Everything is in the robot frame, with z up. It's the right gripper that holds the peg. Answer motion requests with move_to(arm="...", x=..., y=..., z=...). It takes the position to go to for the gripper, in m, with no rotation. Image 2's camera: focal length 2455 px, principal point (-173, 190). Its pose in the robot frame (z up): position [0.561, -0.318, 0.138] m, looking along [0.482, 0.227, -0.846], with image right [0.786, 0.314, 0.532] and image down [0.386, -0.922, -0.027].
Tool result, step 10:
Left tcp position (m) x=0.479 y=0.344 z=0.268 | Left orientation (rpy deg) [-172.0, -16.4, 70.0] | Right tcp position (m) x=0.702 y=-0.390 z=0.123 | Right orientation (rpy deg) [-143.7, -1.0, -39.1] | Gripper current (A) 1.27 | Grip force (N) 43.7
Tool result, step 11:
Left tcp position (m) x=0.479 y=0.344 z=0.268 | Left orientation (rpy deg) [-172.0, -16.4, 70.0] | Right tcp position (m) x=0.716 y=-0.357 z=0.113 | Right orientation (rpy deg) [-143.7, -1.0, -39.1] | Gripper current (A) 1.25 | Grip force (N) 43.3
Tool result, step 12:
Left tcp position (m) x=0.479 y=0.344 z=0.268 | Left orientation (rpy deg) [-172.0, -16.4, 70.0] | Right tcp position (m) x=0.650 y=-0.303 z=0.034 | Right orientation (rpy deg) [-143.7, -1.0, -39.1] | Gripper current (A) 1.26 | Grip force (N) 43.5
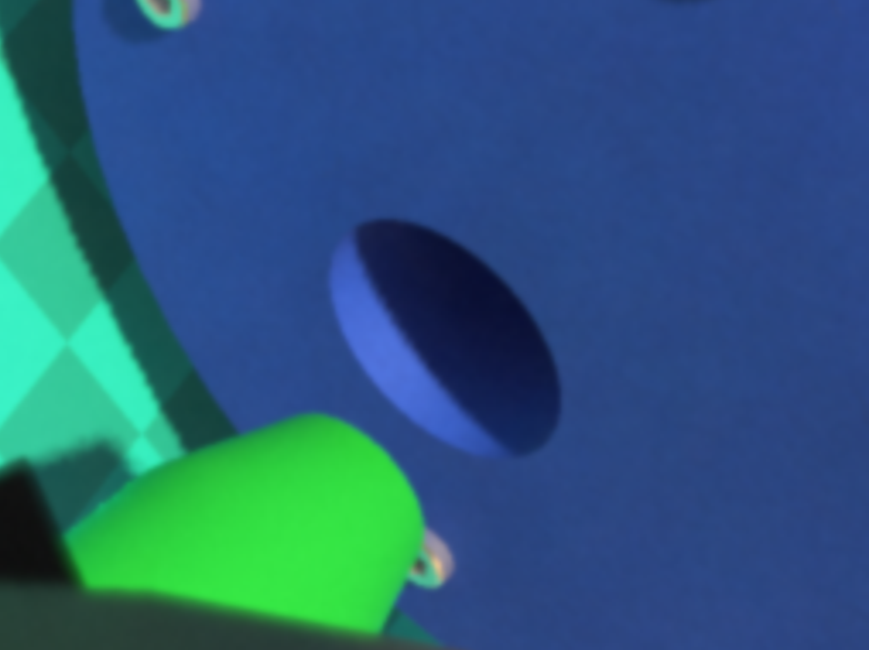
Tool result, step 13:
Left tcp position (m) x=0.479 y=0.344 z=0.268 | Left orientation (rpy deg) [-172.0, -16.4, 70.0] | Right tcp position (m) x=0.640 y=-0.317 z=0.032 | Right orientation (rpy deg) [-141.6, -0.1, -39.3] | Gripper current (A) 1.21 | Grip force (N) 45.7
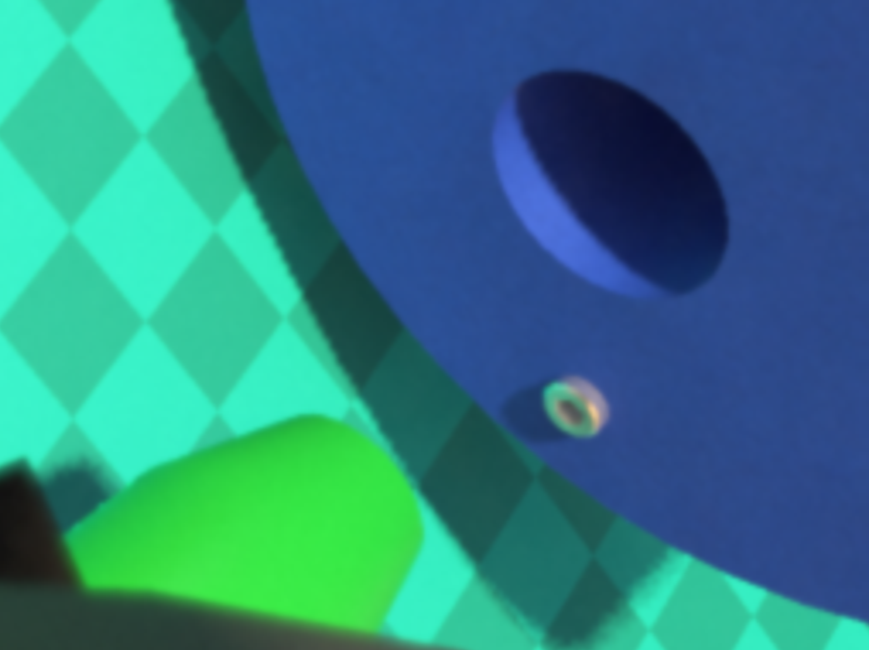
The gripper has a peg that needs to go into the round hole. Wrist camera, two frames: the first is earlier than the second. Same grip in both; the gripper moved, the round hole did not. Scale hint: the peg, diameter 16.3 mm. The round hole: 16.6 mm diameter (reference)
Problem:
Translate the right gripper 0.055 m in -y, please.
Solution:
move_to(arm="right", x=0.640, y=-0.372, z=0.032)
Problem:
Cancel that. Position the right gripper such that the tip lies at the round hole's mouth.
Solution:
move_to(arm="right", x=0.653, y=-0.292, z=0.033)
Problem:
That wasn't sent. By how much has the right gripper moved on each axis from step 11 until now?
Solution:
x=-0.076 y=0.040 z=-0.081
